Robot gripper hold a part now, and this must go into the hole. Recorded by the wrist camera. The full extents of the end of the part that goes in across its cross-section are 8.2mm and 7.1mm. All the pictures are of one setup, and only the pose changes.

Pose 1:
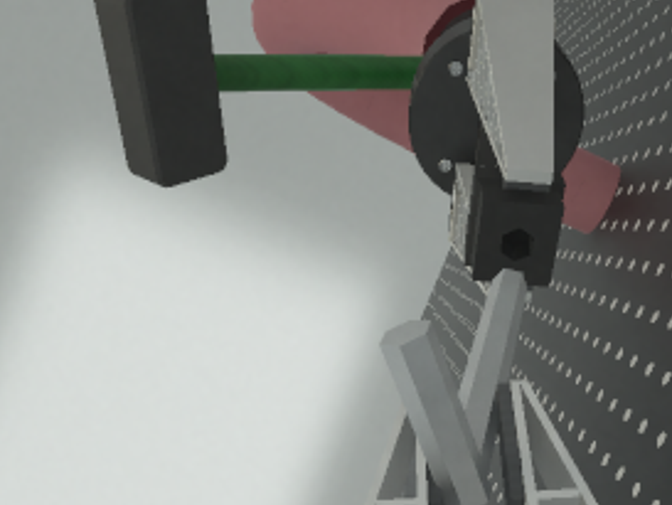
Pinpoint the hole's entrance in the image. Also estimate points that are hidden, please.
[517, 244]
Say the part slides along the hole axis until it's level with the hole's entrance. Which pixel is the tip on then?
[503, 244]
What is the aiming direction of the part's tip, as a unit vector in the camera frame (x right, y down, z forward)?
[0.21, -0.55, 0.81]

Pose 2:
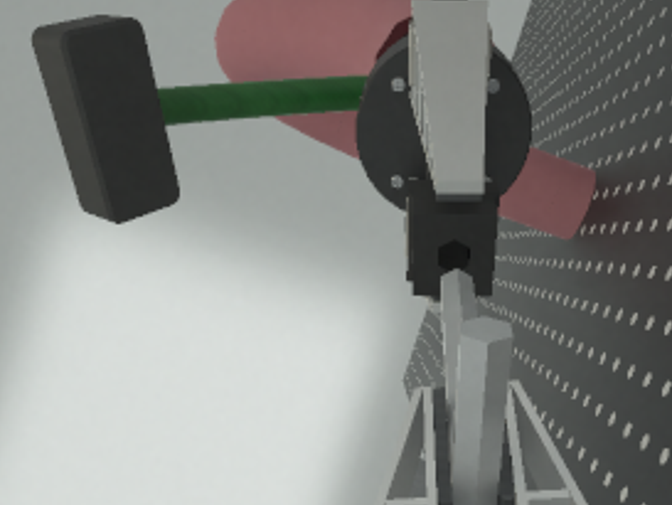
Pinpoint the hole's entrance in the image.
[453, 256]
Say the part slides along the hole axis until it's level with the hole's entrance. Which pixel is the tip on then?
[453, 256]
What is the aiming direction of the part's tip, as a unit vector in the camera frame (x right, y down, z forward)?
[0.02, -0.55, 0.83]

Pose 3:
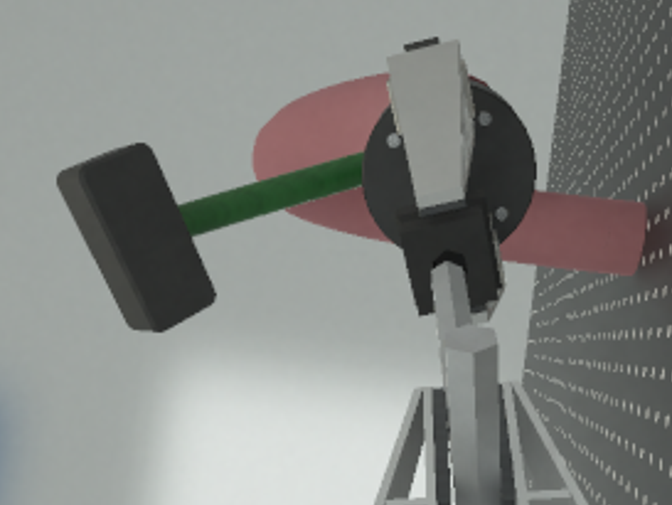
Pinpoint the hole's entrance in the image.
[450, 267]
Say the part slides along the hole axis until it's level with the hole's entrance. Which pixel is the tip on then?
[446, 260]
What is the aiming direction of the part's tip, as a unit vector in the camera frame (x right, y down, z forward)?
[-0.02, -0.58, 0.81]

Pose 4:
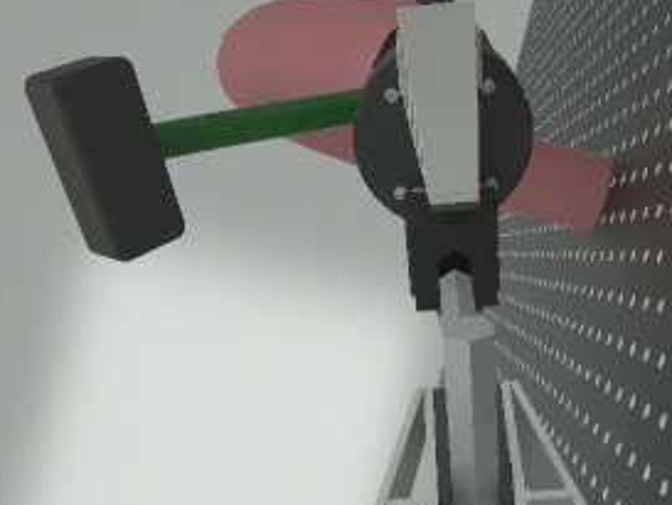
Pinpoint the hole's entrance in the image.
[454, 268]
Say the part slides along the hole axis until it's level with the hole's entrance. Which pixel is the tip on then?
[453, 268]
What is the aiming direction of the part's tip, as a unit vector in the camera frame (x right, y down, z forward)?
[0.01, -0.55, 0.83]

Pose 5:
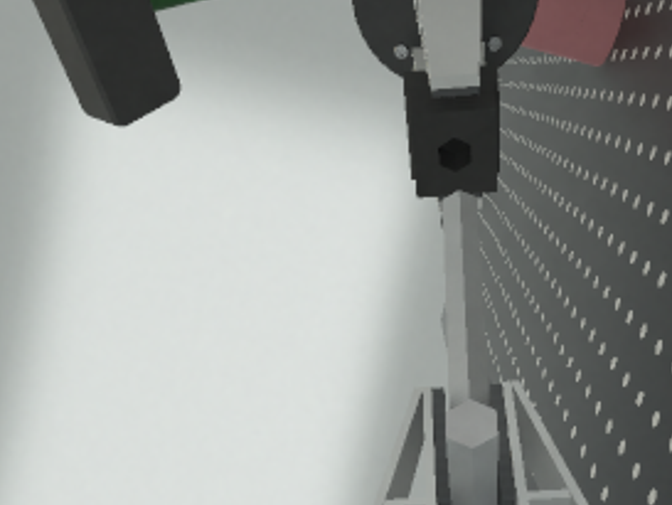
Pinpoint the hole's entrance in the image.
[455, 155]
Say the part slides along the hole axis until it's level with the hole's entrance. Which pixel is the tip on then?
[454, 138]
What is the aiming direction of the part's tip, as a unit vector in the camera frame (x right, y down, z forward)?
[0.01, -0.83, 0.56]

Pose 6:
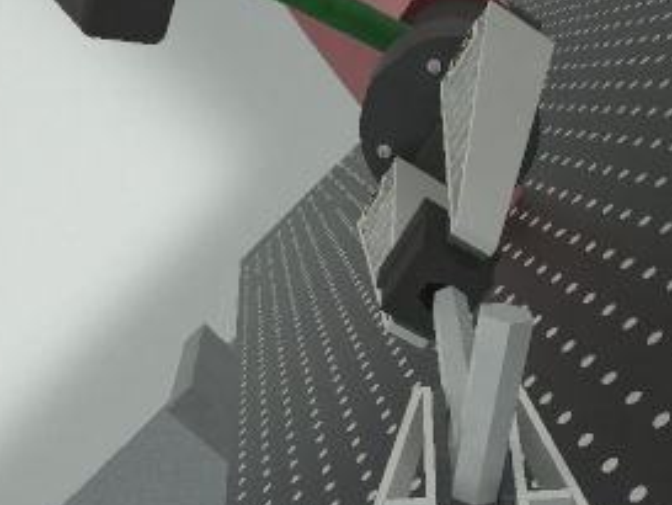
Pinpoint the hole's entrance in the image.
[435, 296]
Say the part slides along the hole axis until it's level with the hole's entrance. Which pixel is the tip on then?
[450, 278]
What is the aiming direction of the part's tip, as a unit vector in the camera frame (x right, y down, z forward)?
[-0.01, -0.49, 0.87]
